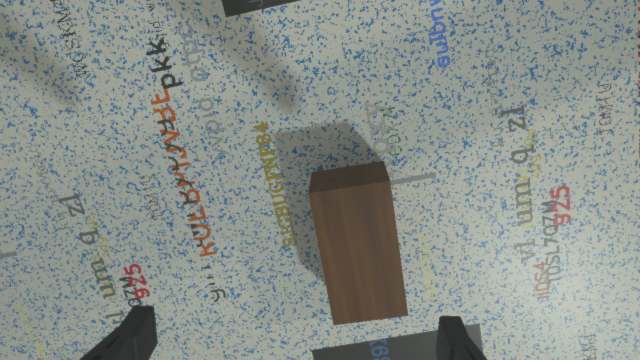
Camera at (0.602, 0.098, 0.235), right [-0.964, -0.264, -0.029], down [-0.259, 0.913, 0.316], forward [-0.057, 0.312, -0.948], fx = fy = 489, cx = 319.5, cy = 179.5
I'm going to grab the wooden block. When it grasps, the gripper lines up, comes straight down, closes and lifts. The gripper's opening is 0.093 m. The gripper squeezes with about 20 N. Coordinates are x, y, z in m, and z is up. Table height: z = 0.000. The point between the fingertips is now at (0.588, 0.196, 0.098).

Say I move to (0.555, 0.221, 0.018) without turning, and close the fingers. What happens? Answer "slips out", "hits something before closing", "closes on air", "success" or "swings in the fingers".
success
